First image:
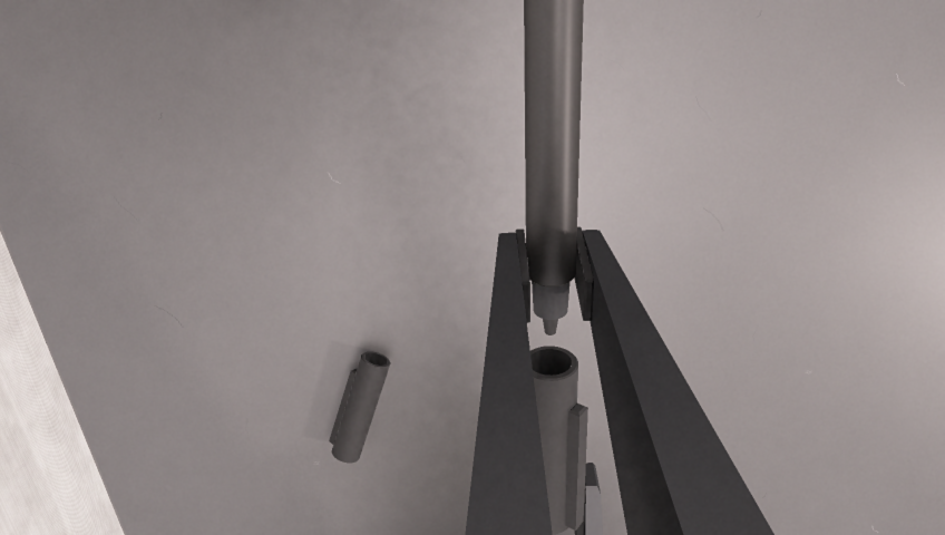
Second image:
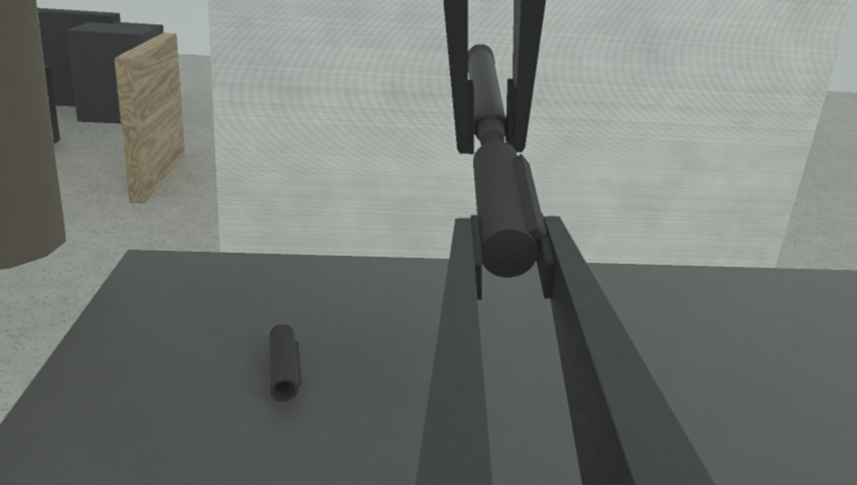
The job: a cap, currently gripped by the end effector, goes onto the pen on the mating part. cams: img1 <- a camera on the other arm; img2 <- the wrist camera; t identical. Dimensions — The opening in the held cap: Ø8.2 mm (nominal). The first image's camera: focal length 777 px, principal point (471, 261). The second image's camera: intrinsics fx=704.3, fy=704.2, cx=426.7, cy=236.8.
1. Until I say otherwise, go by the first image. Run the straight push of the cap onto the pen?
Yes. It's lined up and straight, so guide it straight on.
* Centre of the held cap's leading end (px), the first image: (550, 361)
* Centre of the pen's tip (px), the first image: (550, 332)
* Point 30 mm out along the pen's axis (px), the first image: (549, 452)
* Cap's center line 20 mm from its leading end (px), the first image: (549, 440)
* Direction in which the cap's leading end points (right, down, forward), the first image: [-0.04, -0.87, -0.50]
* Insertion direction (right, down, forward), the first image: [-0.04, -0.87, -0.50]
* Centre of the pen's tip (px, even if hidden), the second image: (493, 149)
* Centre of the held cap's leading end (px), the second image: (495, 161)
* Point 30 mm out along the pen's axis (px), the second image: (502, 207)
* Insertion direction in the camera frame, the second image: [0.02, -0.52, 0.86]
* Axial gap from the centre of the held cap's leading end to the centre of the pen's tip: 6.9 mm
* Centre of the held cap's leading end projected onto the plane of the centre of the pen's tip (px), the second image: (493, 149)
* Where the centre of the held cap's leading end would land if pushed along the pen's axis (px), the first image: (550, 332)
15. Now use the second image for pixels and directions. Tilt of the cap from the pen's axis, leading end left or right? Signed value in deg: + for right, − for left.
0
